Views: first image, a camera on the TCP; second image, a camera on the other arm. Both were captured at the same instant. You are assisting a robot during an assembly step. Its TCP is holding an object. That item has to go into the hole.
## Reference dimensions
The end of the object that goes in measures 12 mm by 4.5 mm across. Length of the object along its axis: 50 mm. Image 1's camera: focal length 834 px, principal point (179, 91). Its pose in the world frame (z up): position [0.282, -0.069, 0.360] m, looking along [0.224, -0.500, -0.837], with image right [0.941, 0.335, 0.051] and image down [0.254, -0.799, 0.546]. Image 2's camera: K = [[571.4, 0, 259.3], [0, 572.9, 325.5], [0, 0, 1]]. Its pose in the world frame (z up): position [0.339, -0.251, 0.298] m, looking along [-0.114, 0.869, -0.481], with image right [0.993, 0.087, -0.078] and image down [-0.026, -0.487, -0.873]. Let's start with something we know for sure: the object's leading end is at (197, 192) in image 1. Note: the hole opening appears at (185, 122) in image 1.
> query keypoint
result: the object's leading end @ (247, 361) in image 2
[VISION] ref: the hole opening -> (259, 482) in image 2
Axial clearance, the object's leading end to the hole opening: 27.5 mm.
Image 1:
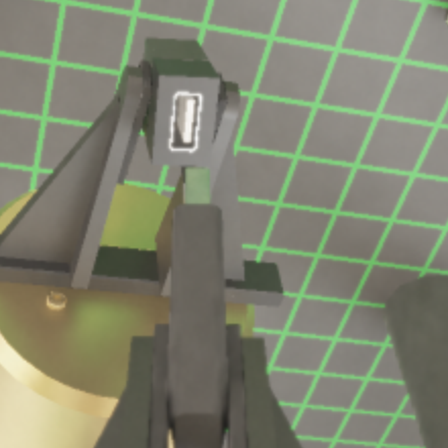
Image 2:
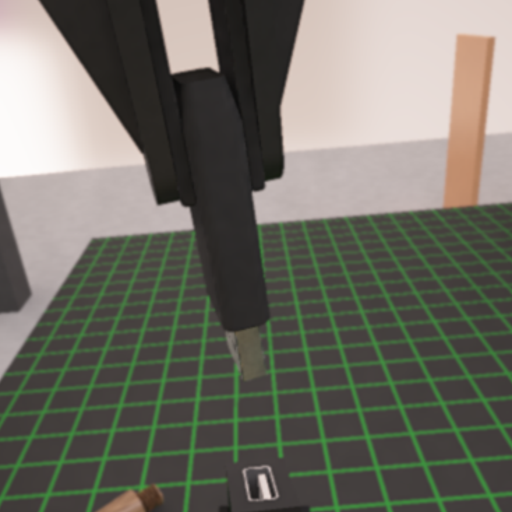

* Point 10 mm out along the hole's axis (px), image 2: (257, 438)
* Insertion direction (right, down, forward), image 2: [0.05, 0.97, 0.24]
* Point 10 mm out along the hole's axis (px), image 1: (192, 139)

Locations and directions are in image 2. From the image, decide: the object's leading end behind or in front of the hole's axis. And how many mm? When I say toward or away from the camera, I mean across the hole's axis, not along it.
In front, 4 mm

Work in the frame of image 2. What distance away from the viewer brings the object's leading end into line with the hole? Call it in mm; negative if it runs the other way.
4

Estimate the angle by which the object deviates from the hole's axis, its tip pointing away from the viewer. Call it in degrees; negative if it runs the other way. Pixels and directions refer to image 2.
18

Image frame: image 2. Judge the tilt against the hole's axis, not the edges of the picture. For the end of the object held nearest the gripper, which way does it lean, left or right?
left
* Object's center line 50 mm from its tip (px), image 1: (197, 438)
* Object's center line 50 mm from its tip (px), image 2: (196, 78)
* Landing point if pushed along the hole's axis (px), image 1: (177, 137)

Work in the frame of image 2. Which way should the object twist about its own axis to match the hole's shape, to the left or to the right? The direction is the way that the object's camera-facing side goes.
Left

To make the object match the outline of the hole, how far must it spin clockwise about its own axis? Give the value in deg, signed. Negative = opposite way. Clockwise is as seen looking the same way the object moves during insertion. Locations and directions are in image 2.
7
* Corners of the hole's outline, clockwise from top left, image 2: (244, 469), (268, 467), (277, 497), (250, 500)
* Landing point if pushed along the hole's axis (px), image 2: (255, 492)
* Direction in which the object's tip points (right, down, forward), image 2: [0.13, 0.84, 0.52]

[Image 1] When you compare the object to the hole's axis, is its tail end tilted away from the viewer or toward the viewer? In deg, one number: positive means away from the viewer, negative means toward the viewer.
13

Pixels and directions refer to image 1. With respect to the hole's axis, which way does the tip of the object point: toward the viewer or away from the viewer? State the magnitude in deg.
Toward, 13°
